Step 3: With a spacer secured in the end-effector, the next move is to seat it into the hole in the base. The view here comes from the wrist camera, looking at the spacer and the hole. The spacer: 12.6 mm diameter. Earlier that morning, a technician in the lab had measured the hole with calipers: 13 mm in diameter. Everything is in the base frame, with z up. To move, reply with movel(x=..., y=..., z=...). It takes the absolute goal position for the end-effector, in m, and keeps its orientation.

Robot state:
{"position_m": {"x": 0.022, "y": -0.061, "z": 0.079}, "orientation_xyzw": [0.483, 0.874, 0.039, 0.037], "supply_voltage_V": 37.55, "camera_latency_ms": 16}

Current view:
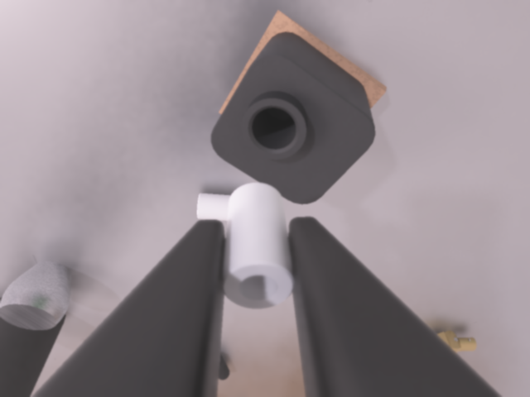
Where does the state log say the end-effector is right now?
{"x": 0.022, "y": -0.061, "z": 0.079}
